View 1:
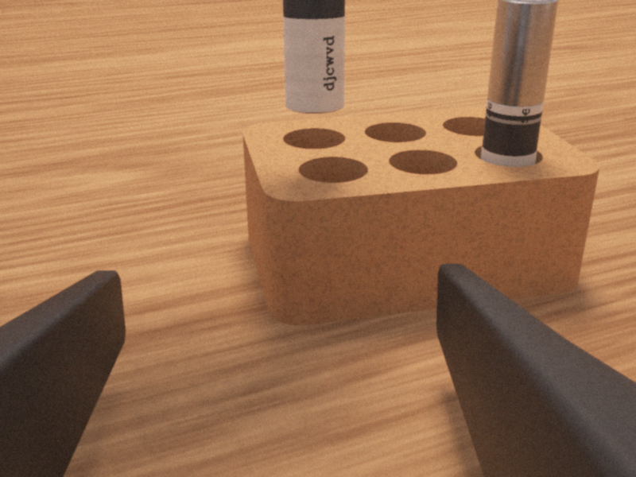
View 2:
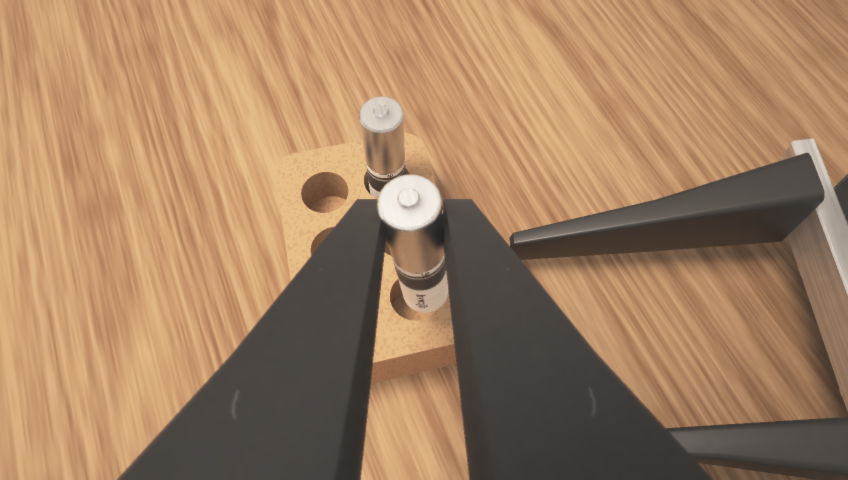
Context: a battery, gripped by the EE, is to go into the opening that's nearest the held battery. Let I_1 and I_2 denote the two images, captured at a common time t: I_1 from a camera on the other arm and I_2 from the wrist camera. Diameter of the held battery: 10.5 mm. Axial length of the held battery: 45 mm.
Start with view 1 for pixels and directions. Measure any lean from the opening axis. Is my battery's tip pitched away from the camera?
No.
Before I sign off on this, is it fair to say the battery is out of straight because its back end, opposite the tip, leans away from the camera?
Yes
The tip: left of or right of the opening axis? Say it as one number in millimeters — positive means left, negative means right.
3.4
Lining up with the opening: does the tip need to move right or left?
right
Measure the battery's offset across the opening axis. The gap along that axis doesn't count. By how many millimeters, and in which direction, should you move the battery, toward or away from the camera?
2.3 mm away from the camera
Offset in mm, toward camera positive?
2.3 mm
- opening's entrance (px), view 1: (333, 169)
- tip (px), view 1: (314, 107)
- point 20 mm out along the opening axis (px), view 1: (333, 63)
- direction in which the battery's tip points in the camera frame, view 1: [0.01, 0.92, 0.39]
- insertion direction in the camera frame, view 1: [0.01, 0.89, 0.46]
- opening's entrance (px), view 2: (415, 295)
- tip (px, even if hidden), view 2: (425, 291)
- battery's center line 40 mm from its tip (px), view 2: (411, 212)
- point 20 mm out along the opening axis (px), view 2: (415, 266)
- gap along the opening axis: 12.7 mm
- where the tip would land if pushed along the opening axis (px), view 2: (424, 308)
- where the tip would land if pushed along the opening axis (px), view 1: (315, 173)
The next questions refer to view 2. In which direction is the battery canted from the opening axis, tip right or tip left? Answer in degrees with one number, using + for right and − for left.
4
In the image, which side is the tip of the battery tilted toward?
Right
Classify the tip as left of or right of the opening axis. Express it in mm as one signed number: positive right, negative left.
2.4
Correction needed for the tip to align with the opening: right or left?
left
